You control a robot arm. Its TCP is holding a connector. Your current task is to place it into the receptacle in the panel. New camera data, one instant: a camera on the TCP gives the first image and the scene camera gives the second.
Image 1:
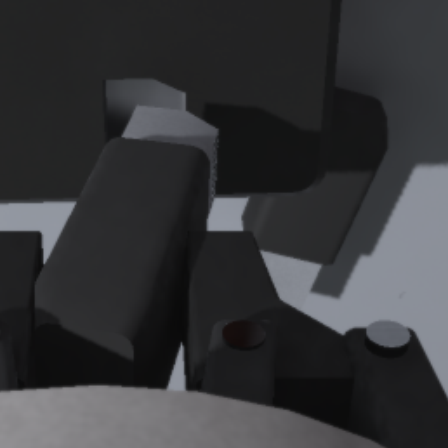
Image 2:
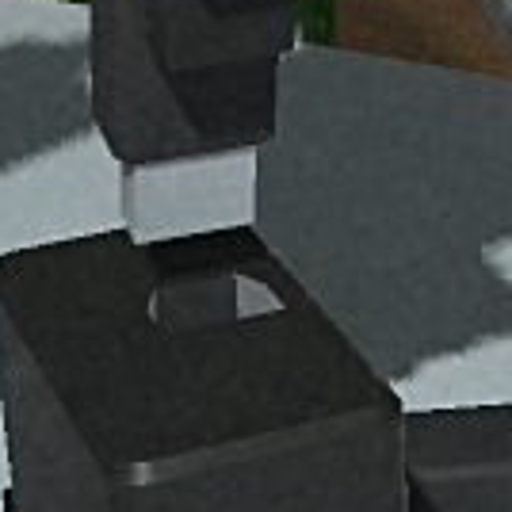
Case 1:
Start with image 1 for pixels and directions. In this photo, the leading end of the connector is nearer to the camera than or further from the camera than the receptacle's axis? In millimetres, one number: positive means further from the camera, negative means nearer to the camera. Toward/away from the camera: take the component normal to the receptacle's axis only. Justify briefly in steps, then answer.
Image 1: tip at (176, 158), receptacle at (144, 129)
Image 2: tip at (181, 208), receptacle at (210, 301)
Let g be the gap along the axis, d the offset away from image 1's camera, and s the offset to the right in image 1
s ≈ 4.7 mm
In image 1 it looks 4.5 mm out along the axis: 0.47 g + 0.88 d - 0.02 s = 4.5
In image 2 it looks 13.0 mm out along the axis: 0.89 g + 0.15 d + 0.44 s = 13.0
Solving: g = 12.5 mm, d = -1.5 mm
So: -1.5
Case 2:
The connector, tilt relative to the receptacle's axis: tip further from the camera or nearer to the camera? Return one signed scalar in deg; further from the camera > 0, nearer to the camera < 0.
0
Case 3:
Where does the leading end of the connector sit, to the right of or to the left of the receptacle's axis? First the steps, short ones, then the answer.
Tip at (176, 158), receptacle at (144, 129)
Gap along the axis ≈ 12.6 mm
Pushed straight in, it lands at (174, 119)
Its miss has a component of 29.7 px to the right
Scale that way ≈ 6.33 px/mm
Offset = 29.7 / 6.33 = 4.7 mm
So: Right
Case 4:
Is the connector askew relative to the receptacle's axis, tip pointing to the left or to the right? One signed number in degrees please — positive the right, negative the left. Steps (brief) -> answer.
Tip at (176, 158)
30 mm back along its center line: (130, 274)
If it were straight, that would be at (184, 275)
The difference has a component of 54.6 px to the left
At about 7.8 px/mm, that's 54.6 / 7.8 = 7.0 mm
Its tail end leans asin(7.0 / 30) = 13° that way, so its tip points to the right
So: 13
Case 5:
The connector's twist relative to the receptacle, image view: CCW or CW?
CW
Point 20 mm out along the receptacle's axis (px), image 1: (146, 194)
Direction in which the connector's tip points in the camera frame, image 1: [0.23, -0.60, 0.77]
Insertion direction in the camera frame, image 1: [0.00, -0.60, 0.80]
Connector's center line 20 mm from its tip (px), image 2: (183, 88)
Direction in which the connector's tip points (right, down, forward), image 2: [-0.09, 0.78, 0.62]
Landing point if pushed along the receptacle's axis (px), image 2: (188, 290)
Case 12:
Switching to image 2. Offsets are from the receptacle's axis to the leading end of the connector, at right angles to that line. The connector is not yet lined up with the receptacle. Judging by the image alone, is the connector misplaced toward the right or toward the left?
Toward the left
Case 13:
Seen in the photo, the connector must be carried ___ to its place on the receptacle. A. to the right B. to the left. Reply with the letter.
A
